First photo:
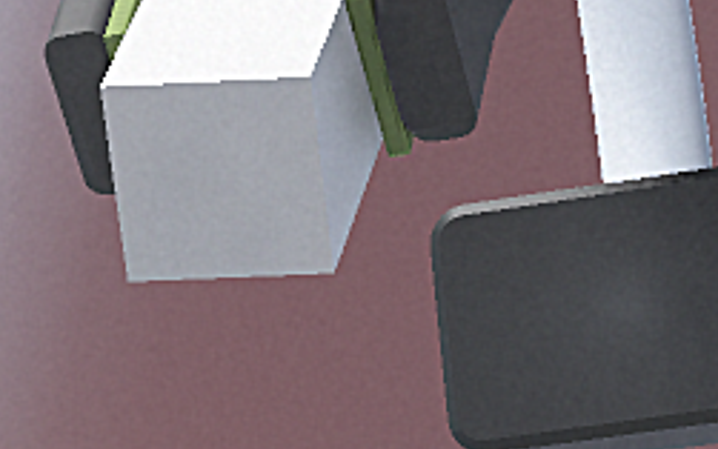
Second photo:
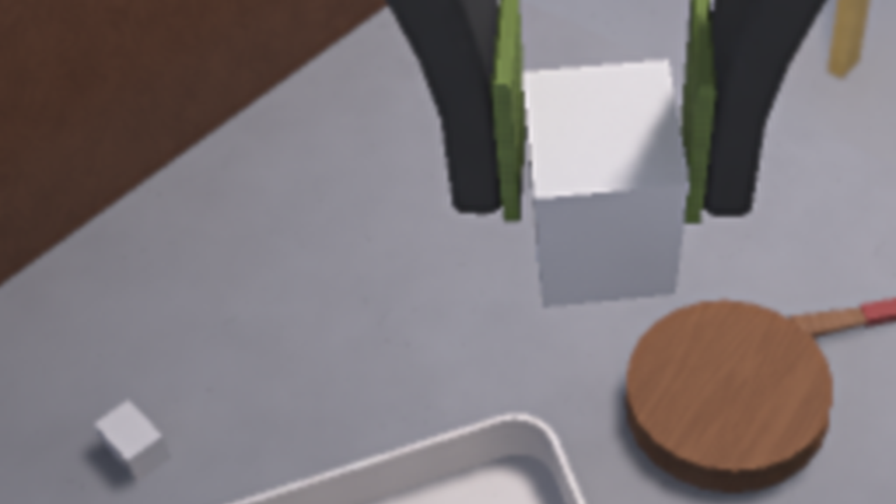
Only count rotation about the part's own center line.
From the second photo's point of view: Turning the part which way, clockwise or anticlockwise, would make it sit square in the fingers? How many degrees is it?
clockwise, 7.0°
